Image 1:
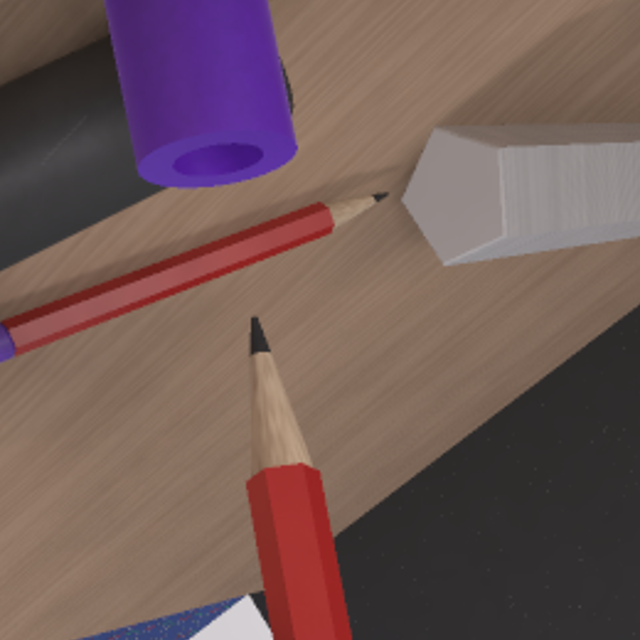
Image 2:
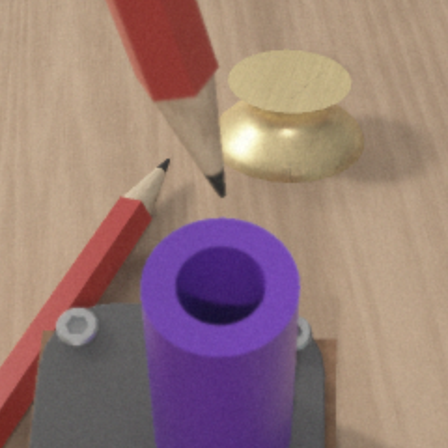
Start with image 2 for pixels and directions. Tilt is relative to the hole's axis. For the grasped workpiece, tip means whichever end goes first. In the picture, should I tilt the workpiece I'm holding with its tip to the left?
Yes
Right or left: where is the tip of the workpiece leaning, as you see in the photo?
right
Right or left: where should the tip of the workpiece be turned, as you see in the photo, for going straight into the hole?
left
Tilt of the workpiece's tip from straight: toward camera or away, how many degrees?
Toward, 6°
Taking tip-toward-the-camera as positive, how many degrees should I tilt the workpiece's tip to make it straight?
-6 degrees
